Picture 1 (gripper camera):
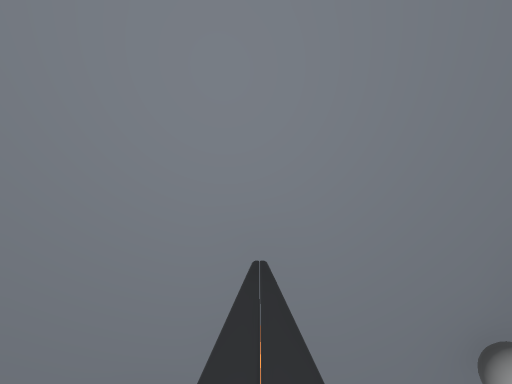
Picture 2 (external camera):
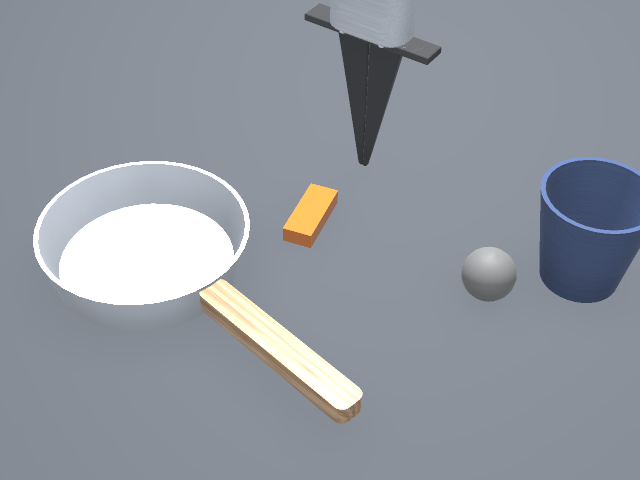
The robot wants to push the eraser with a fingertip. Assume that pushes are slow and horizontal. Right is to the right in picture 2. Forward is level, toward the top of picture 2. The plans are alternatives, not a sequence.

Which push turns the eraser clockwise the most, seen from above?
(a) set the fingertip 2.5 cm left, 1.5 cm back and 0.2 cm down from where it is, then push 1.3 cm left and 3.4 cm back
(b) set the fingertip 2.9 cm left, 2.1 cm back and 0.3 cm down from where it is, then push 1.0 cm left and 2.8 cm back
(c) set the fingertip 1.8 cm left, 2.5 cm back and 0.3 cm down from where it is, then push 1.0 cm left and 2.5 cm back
(c)

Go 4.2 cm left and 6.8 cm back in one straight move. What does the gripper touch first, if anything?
The eraser

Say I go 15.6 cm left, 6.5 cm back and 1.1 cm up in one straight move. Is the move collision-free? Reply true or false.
false

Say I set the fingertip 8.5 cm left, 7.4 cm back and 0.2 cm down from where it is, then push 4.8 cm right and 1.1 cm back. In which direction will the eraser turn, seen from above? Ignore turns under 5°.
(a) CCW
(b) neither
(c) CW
a

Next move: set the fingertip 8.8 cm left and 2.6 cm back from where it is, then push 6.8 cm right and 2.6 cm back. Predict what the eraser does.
It slides, and turns clockwise by about 45° (seen from above).
